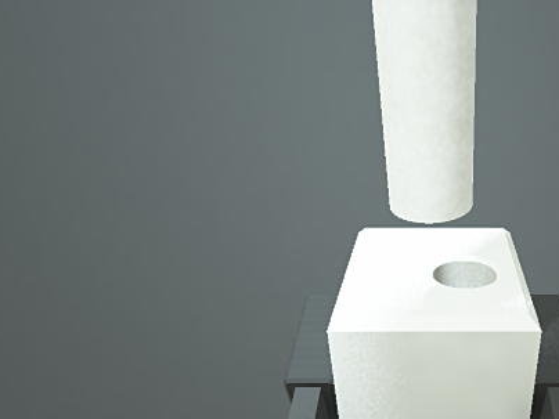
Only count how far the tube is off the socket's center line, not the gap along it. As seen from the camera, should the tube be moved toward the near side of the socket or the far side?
far
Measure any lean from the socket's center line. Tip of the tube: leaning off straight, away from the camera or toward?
Away
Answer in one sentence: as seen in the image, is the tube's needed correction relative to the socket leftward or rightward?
Its needed correction is rightward.
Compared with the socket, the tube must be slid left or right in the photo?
Right
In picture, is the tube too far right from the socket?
No
